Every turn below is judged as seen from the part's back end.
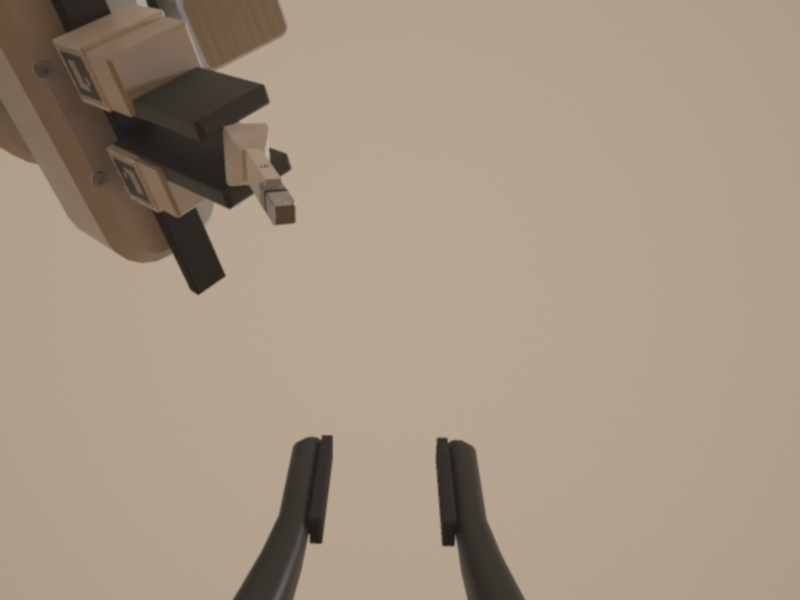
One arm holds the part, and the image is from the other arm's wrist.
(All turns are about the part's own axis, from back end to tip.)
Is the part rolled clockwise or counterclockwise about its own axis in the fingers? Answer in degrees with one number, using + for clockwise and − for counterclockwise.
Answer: -17

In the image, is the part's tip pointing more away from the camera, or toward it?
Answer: toward
